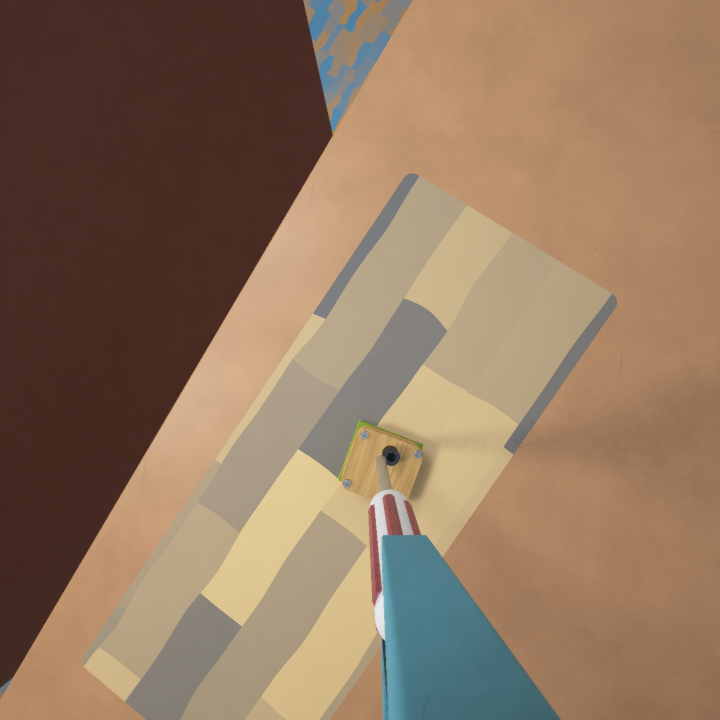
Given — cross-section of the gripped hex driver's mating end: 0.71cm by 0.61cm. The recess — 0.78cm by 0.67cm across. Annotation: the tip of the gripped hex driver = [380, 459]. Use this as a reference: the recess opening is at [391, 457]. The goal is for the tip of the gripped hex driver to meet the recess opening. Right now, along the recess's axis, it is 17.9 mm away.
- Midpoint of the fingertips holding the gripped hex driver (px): [403, 596]
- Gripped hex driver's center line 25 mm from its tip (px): [382, 472]
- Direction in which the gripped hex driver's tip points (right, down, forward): [0.00, -0.02, 1.00]
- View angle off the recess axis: 18 degrees
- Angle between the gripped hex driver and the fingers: 1 degree
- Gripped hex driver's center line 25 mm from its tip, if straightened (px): [383, 471]
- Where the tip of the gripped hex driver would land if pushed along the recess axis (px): [378, 451]

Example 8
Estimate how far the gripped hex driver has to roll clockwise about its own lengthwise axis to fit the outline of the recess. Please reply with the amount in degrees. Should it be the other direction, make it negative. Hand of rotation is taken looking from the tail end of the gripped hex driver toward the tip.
20

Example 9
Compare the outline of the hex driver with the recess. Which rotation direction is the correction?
Clockwise

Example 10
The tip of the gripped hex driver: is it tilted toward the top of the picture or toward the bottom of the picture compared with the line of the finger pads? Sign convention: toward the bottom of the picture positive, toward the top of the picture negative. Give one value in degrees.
-1

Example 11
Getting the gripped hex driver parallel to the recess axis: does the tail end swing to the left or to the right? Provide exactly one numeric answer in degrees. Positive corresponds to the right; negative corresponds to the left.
1

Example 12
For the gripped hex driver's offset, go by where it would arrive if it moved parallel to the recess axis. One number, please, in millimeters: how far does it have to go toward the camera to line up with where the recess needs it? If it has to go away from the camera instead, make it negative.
-6.7 mm

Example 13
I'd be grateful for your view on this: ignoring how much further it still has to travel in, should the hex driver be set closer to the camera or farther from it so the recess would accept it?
farther
